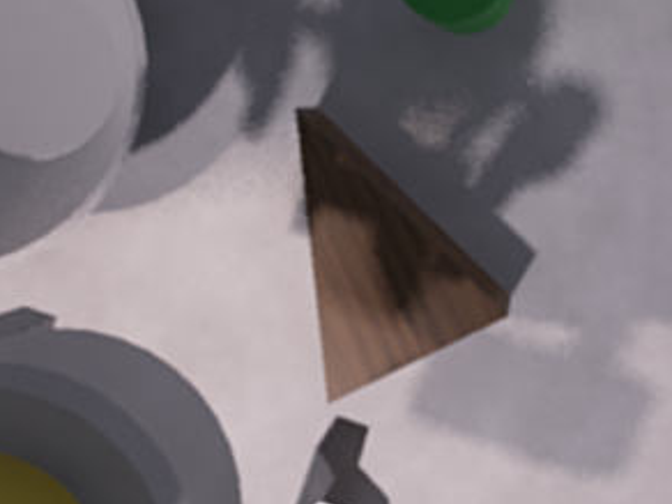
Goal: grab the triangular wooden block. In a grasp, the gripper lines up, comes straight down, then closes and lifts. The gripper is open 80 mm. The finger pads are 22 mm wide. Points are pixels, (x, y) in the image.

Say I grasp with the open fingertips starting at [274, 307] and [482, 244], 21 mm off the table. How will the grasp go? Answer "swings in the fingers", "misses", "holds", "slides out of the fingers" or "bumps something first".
holds
